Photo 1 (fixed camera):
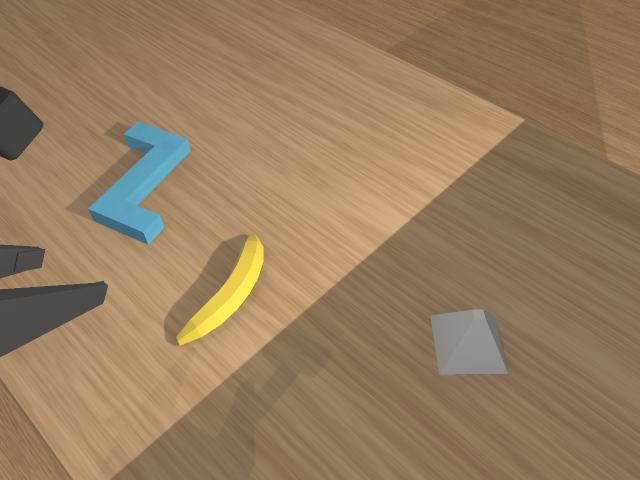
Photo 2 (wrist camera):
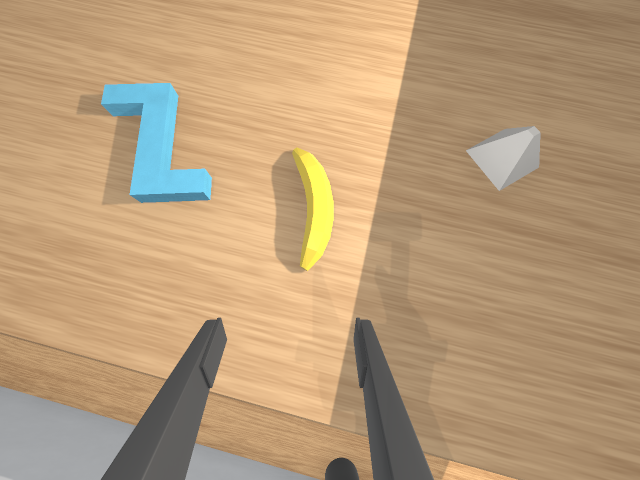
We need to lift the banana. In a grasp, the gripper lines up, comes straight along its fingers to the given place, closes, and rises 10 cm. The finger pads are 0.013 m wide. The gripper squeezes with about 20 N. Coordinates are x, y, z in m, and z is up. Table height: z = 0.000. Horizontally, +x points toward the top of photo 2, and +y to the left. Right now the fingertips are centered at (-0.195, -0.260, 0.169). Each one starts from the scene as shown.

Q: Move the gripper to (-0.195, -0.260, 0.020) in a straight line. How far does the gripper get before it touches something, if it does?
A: All the way

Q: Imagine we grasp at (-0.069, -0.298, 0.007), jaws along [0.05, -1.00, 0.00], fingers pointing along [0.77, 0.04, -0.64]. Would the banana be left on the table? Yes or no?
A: Yes

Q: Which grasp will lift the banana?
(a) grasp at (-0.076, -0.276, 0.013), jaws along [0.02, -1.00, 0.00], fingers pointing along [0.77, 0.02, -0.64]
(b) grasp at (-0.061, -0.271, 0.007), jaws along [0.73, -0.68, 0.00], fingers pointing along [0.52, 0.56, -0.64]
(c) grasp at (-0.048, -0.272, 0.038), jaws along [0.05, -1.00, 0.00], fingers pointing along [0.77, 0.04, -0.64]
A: (a)

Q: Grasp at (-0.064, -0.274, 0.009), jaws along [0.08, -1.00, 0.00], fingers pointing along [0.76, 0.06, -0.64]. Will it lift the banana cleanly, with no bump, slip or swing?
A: Yes

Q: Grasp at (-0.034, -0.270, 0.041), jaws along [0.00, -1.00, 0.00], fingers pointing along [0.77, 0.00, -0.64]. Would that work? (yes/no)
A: no

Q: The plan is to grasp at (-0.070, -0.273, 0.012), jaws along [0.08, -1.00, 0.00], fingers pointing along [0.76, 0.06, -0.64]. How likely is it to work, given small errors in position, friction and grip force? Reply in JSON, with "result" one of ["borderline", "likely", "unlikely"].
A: {"result": "likely"}

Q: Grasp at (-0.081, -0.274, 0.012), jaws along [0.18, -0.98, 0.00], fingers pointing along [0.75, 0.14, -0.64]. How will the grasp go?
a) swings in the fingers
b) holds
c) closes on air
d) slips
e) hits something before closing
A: b

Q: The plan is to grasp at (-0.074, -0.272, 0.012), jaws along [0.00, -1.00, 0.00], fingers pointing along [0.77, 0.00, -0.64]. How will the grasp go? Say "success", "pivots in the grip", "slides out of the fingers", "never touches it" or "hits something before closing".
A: success

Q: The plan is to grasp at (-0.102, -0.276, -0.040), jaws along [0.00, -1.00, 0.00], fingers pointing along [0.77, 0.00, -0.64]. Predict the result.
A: A finger hits the table on the way in.
